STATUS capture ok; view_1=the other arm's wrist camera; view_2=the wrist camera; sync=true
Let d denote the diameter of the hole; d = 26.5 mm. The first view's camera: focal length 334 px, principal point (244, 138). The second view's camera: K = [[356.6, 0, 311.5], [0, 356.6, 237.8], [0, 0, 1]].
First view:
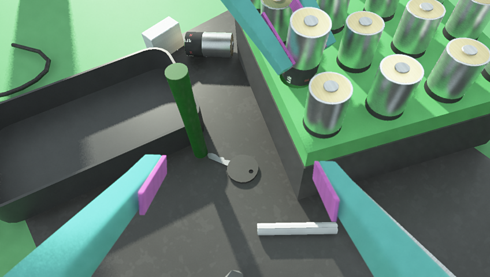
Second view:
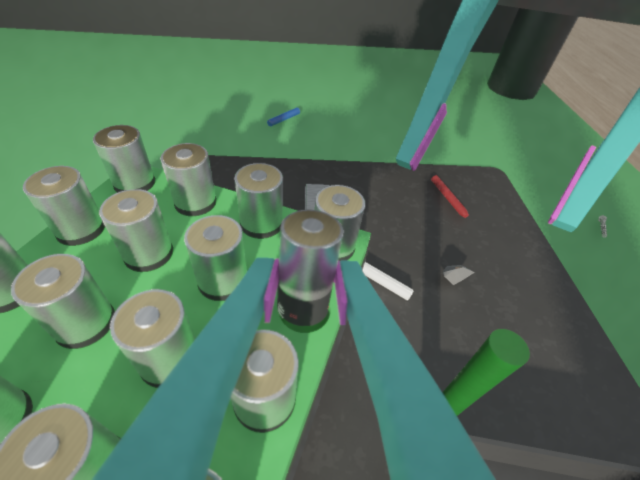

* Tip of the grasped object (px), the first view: (298, 72)
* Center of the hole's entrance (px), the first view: (296, 75)
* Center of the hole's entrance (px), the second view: (304, 309)
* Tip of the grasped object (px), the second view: (302, 305)
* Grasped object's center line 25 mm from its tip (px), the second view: (307, 270)
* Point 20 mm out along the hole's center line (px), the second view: (306, 286)
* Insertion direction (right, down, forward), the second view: [-0.06, 0.67, 0.74]
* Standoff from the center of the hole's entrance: 3.2 mm
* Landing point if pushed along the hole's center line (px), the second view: (302, 308)
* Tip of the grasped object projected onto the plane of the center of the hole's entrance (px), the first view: (298, 75)
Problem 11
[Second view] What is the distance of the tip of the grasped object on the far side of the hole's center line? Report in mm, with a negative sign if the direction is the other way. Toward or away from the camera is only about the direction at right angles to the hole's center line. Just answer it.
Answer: 0.3
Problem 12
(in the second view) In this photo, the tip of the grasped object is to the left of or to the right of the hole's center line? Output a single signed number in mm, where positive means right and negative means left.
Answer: -1.1
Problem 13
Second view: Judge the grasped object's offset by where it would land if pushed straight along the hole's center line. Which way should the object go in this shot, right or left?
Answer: It should go right.
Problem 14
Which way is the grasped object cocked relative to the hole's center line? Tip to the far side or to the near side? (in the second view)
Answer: Near side
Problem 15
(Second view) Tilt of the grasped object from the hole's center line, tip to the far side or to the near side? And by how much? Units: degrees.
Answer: 8° to the near side
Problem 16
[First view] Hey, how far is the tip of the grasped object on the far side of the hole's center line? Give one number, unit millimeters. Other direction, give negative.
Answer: 0.5
